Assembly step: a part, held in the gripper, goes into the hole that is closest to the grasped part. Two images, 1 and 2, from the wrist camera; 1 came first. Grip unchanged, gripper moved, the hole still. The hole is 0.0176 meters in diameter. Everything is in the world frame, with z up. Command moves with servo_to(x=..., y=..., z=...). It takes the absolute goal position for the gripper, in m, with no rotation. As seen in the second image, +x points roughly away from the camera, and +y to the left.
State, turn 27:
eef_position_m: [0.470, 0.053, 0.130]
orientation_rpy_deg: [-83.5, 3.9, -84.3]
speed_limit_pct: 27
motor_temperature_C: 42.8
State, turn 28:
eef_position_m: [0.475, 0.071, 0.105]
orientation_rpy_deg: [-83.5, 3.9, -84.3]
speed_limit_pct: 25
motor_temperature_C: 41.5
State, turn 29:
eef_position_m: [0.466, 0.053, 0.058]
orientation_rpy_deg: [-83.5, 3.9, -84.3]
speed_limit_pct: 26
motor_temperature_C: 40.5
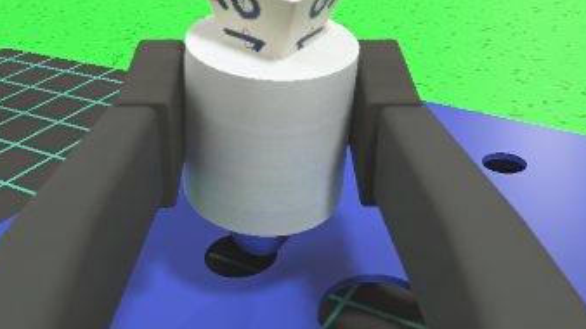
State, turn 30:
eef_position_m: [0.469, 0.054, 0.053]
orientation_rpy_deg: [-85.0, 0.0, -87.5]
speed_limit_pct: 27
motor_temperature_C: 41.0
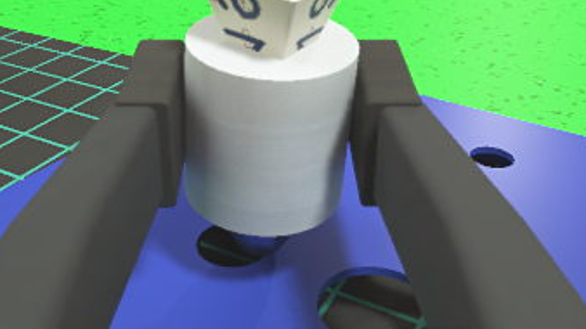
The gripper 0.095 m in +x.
servo_to(x=0.564, y=0.054, z=0.053)

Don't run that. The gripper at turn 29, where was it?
[0.466, 0.053, 0.058]

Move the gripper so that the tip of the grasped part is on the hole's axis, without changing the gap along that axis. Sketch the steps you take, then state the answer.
Now at [0.469, 0.054, 0.053]
Move by [0.001, 0.006, 0.000]
x: 0.469 + 0.001 = 0.470
y: 0.054 + 0.006 = 0.060
z: 0.053 + 0.000 = 0.053
Final answer: servo_to(x=0.470, y=0.060, z=0.053)

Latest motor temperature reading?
41.0 C
